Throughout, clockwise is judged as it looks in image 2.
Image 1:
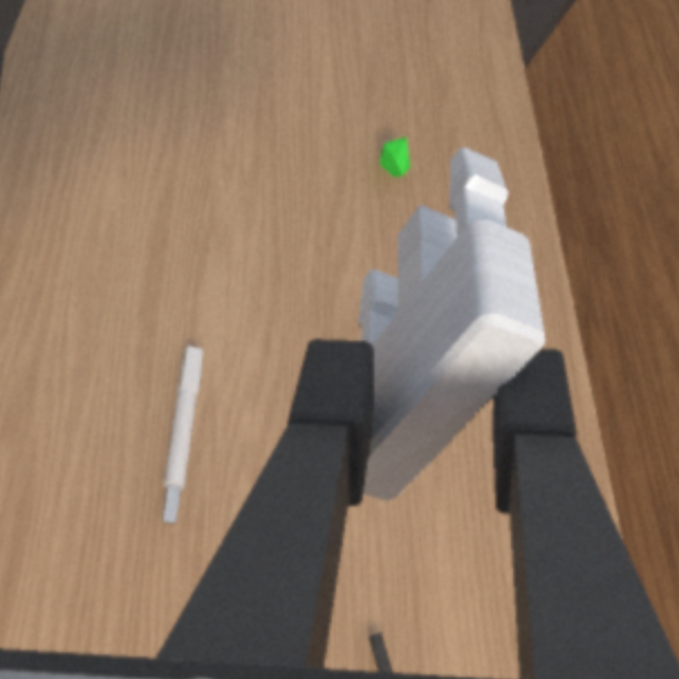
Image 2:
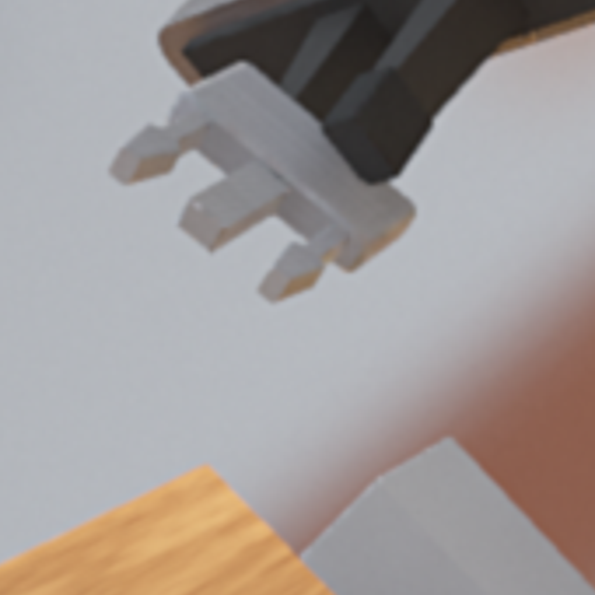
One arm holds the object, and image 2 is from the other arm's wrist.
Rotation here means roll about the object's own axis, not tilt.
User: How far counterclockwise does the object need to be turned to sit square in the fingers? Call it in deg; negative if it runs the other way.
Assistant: -29

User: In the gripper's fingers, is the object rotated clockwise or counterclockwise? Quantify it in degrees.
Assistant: counterclockwise, 29°

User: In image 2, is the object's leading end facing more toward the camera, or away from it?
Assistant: toward
